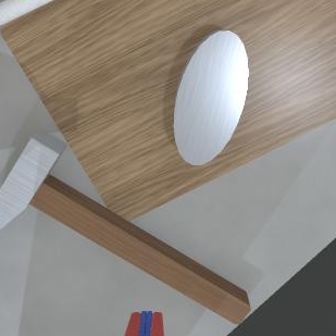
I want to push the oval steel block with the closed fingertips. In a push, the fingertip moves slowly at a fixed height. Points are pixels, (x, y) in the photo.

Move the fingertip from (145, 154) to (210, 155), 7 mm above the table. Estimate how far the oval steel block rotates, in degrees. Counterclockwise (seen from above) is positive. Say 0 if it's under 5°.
25
